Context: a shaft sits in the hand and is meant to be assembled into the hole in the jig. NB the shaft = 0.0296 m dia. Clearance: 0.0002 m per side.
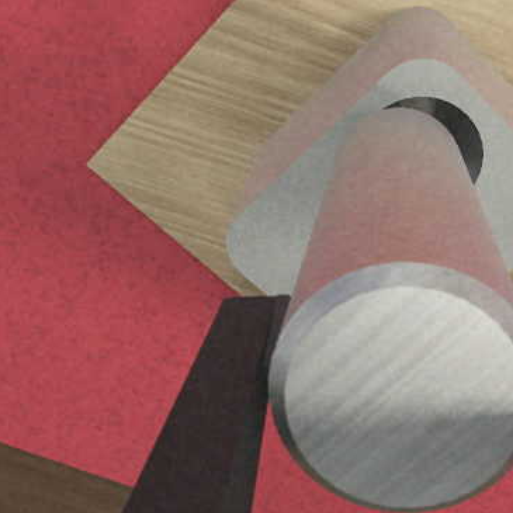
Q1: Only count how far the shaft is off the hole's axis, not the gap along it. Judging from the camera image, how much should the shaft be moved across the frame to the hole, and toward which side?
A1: 5.3 mm toward the right
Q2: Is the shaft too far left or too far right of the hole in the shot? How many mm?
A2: Left, 5.3 mm
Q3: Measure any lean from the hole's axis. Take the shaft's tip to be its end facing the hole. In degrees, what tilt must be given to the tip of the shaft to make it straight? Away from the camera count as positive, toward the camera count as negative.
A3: -11°
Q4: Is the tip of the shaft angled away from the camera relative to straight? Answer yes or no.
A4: yes
